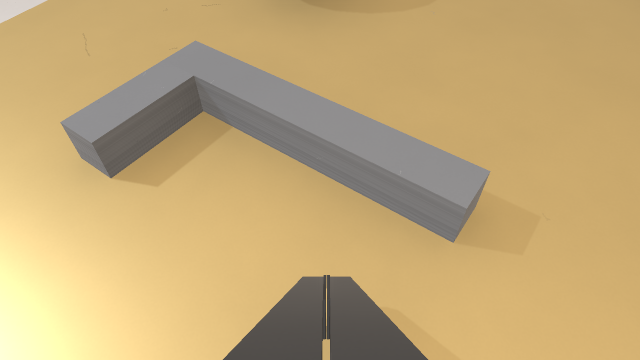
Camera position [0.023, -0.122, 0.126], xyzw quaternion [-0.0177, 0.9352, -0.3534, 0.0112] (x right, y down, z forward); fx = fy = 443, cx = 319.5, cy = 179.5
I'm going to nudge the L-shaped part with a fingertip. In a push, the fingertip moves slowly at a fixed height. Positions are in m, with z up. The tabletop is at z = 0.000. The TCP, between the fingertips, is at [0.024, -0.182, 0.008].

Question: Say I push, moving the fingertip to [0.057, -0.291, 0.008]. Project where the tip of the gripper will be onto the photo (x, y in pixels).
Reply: [262, 70]

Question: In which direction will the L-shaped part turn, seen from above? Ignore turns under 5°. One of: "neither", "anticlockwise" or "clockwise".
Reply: anticlockwise

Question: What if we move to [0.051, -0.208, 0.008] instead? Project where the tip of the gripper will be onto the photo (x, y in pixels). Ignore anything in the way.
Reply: [248, 216]

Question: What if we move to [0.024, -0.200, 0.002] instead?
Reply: [328, 249]
